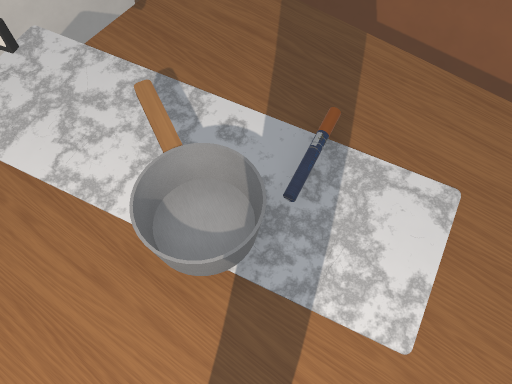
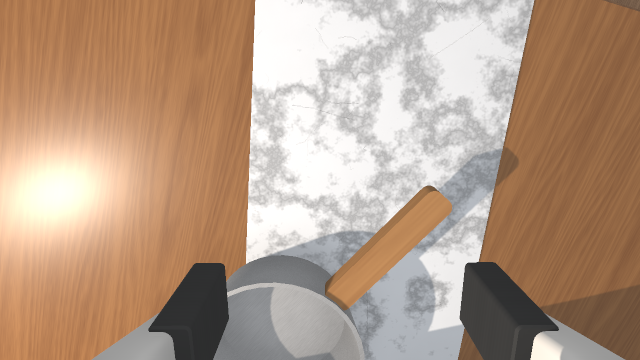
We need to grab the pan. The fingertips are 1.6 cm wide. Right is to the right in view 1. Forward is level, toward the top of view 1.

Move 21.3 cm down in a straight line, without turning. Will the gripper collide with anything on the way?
Yes.
